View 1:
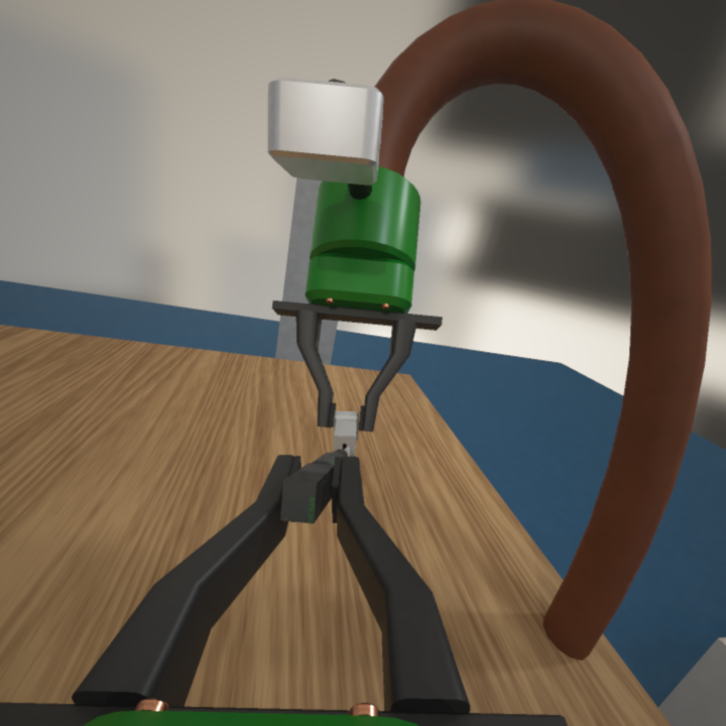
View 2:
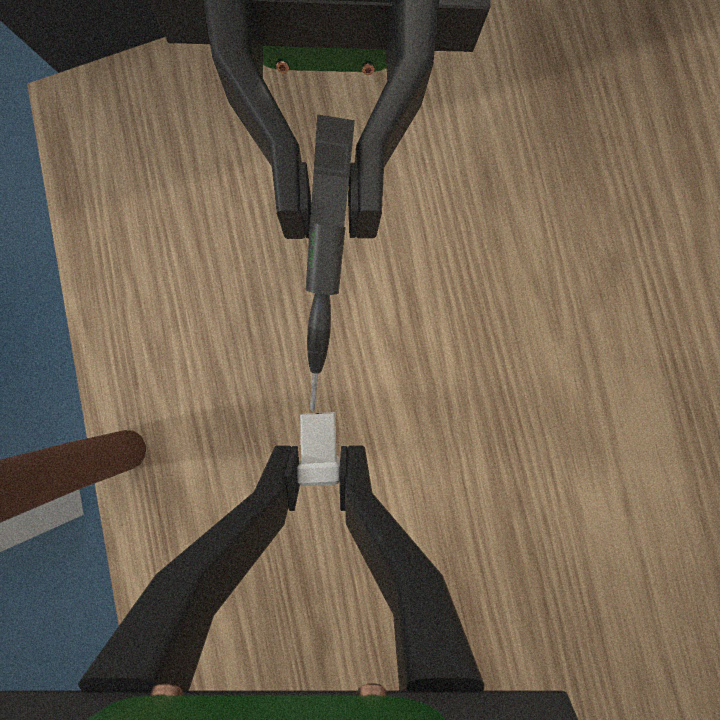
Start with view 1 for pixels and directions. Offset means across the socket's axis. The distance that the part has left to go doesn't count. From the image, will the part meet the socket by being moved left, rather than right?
Yes
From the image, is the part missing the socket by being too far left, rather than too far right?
No
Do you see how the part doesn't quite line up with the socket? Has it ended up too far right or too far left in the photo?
It's ended up too far right.
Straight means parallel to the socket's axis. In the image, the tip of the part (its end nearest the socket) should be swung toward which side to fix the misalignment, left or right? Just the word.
left
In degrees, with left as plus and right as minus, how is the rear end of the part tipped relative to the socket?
+9°
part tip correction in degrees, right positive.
-9
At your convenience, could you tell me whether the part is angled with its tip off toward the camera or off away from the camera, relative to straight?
Away
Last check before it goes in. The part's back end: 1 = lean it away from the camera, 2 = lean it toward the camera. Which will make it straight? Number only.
1
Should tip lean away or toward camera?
toward
